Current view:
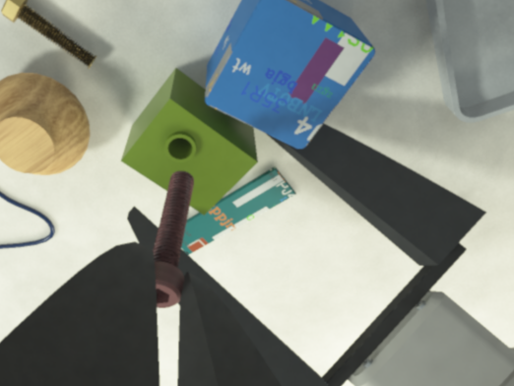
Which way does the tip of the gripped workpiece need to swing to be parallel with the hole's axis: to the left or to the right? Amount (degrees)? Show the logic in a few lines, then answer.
Tip at (182, 179)
50 mm back along its center line: (161, 276)
If it were straight, that would be at (173, 261)
The difference has a component of 10.0 px to the left
At about 3.01 px/mm, that's 10.0 / 3.01 = 3.3 mm
Its tail end leans asin(3.3 / 50) = 4° that way, so its tip points to the right
Final answer: left, 4°

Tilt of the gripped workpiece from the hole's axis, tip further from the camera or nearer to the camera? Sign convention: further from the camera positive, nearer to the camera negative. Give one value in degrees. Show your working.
Tip at (182, 179)
50 mm back along its center line: (161, 276)
If it were straight, that would be at (173, 261)
The difference has a component of 17.9 px further from the camera
At about 2.2 px/mm, that's 17.9 / 2.2 = 8.1 mm
Its tail end leans asin(8.1 / 50) = 9° that way, so its tip points nearer to the camera
Final answer: -9

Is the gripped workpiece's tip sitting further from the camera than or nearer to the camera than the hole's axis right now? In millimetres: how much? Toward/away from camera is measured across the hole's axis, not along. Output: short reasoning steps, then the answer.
Tip at (182, 179), hole at (180, 148)
Gap along the axis ≈ 29.6 mm
Pushed straight in, it lands at (186, 144)
Its miss has a component of 5.1 px nearer to the camera
Scale that way ≈ 1.94 px/mm
Offset = 5.1 / 1.94 = 2.6 mm
Final answer: nearer, 2.6 mm
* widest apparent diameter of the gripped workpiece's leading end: 23 px
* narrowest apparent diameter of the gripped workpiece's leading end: 17 px
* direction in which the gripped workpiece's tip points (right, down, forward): [0.16, -0.72, 0.68]
